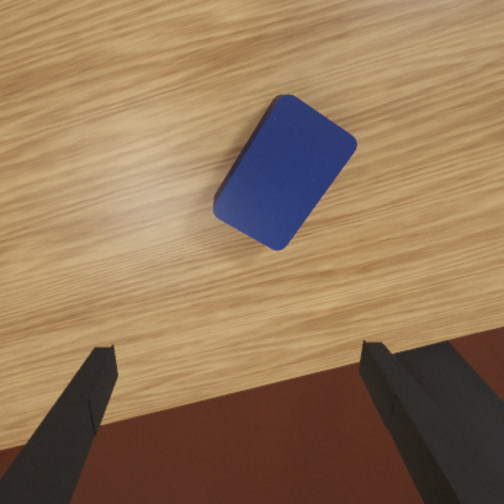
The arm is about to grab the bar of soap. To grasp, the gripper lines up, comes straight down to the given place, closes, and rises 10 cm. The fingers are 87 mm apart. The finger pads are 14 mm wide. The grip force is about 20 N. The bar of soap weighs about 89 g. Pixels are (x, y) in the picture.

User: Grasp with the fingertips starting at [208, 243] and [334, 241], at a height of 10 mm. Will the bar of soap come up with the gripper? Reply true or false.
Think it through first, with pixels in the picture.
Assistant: Way in: clear.
The fingers overlap it by 15 mm from their tips.
They meet a corner or a slope.
That's too steep for friction to hold.
Answer: false
